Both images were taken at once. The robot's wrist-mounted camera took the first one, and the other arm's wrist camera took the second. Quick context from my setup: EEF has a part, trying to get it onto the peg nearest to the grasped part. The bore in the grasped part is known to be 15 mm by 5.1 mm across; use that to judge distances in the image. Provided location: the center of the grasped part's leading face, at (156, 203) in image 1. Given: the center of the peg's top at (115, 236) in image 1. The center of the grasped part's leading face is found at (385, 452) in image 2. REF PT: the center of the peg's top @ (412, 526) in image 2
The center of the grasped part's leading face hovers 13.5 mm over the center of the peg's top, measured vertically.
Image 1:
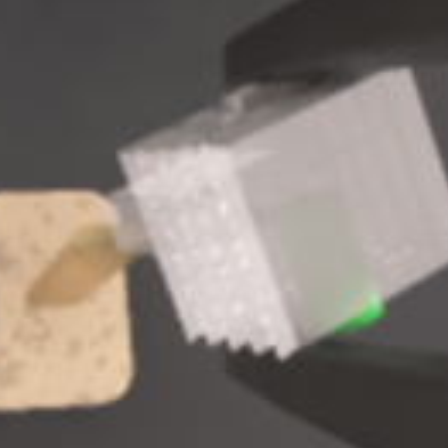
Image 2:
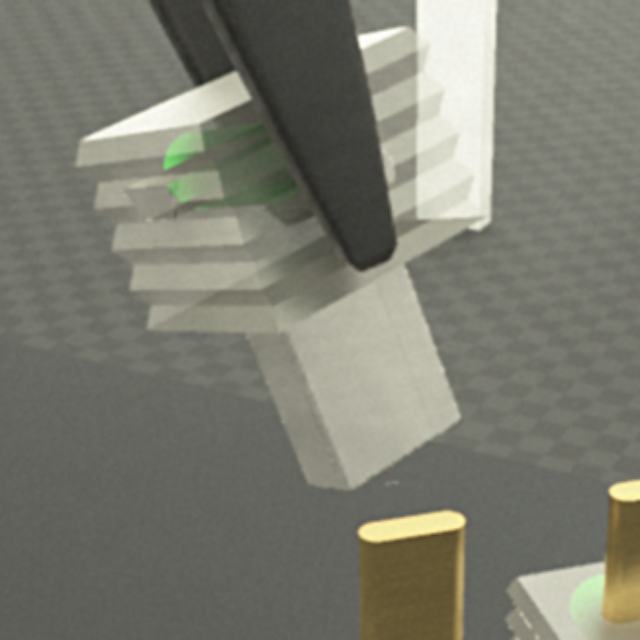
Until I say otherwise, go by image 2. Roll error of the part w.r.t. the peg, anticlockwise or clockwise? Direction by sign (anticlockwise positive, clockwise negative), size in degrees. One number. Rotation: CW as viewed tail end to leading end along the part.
23
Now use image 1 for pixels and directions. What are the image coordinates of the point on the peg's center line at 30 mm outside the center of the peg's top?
(155, 197)
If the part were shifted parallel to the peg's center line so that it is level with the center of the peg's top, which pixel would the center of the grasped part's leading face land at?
(138, 220)
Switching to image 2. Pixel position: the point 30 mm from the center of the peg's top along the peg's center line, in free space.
(412, 321)
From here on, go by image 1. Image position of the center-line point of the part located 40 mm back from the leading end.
(309, 201)
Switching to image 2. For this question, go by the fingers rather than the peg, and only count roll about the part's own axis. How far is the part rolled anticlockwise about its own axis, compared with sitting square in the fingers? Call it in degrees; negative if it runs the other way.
23
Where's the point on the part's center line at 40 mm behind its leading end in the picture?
(270, 156)
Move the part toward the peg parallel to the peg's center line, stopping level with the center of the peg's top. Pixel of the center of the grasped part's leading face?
(386, 542)
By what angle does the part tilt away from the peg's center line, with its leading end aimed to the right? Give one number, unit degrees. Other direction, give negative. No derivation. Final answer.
20
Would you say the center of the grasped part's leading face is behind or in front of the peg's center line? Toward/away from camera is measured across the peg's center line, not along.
In front
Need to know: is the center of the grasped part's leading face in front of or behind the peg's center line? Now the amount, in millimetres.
In front, 4.1 mm
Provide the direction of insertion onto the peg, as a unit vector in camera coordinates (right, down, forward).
[-0.03, 0.86, 0.51]
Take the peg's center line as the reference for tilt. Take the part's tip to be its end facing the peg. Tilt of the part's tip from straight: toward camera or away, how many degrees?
Toward, 8°
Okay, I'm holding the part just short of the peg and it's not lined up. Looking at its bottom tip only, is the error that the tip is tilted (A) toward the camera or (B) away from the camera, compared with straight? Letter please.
A
